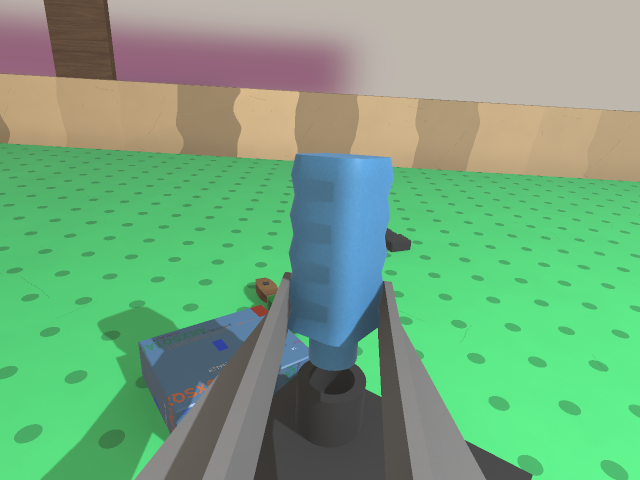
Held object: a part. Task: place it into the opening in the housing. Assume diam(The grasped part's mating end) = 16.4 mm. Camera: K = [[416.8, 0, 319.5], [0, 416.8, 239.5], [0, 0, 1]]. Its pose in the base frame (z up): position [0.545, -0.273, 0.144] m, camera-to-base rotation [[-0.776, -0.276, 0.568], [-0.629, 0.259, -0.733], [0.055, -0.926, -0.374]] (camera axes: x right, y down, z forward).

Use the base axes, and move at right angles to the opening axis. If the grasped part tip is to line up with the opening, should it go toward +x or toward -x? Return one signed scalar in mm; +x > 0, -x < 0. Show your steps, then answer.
Move to the right ≈ 0.3 mm, along [-0.83, -0.57, 0.00]
Move further from the camera ≈ 7.4 mm, along [0.57, -0.83, 0.00]
x: 0.3 × -0.83 + 7.4 × 0.57 = 4.0 mm
Final answer: 4.0
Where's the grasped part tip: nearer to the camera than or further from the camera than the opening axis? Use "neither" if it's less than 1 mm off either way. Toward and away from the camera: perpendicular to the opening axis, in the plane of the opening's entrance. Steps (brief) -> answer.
Tip at (332, 358), opening at (331, 377)
Gap along the axis ≈ 14.6 mm
Pushed straight in, it lands at (329, 392)
Its miss has a component of 14.3 px nearer to the camera
Scale that way ≈ 1.93 px/mm
Offset = 14.3 / 1.93 = 7.4 mm
Final answer: nearer
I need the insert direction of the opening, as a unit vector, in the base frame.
[0.00, 0.00, -1.00]
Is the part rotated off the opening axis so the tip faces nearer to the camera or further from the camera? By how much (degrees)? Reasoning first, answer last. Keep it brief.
Tip at (332, 358)
50 mm back along its center line: (341, 212)
If it were straight, that would be at (343, 218)
The difference has a component of 7.2 px further from the camera
At about 1.05 px/mm, that's 7.2 / 1.05 = 6.9 mm
Its back end leans asin(6.9 / 50) = 8° that way, so its tip points nearer to the camera
Final answer: 8 deg nearer
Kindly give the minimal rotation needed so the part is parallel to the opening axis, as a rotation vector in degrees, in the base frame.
[-6, -5, 0]
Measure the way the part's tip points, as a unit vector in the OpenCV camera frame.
[-0.05, 0.97, 0.24]
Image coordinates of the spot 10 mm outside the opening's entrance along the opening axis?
(333, 355)
